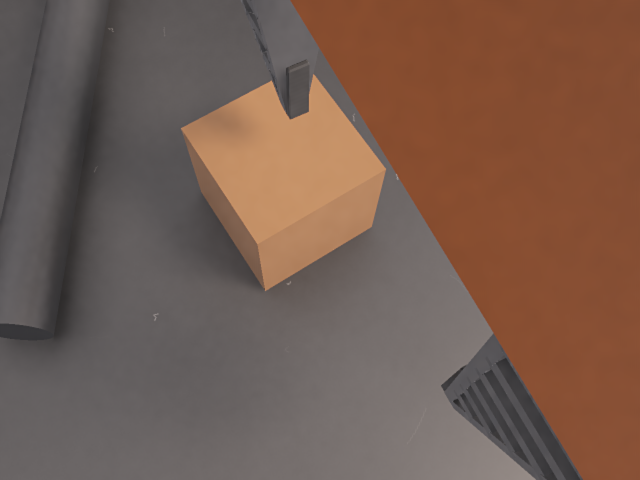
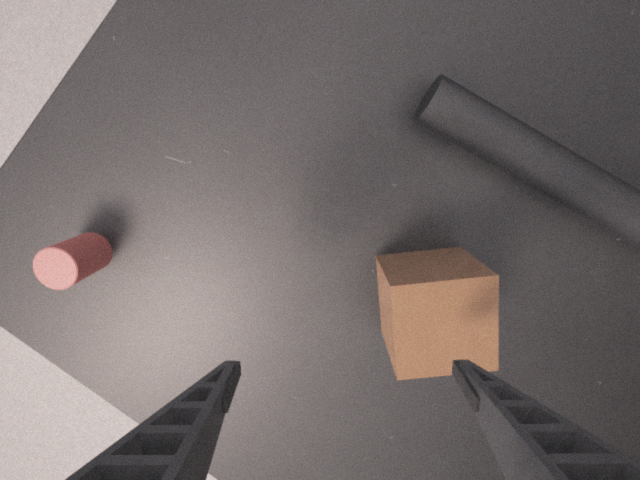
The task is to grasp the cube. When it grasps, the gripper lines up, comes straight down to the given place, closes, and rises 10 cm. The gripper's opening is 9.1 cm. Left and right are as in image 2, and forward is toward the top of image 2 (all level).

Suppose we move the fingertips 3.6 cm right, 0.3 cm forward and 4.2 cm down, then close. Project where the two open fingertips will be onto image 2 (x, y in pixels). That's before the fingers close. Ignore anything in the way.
(324, 318) and (494, 317)

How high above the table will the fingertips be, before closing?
3.5 cm

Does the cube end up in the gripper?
Yes.

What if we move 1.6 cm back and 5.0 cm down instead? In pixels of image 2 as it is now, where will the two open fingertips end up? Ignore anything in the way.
(260, 342) and (420, 342)

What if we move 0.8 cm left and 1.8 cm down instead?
(232, 345) and (422, 344)
